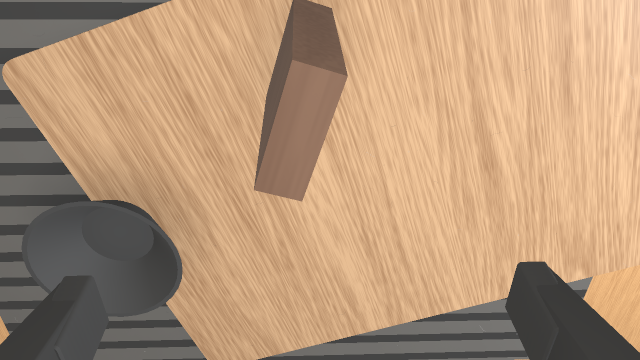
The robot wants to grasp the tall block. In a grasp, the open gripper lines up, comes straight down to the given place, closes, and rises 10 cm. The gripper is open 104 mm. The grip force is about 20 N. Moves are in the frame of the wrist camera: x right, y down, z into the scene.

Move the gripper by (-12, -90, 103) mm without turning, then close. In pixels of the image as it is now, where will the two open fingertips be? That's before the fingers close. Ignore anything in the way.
(176, 50) and (399, 46)

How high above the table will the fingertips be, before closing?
77 mm

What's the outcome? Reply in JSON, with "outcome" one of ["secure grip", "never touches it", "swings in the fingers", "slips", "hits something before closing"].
{"outcome": "secure grip"}

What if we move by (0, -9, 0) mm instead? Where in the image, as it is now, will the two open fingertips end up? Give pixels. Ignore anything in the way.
(102, 261) and (510, 248)

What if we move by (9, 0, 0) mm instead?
(139, 298) and (546, 285)

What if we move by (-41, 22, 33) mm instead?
(19, 341) and (343, 330)

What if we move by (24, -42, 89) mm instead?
(248, 151) and (485, 145)
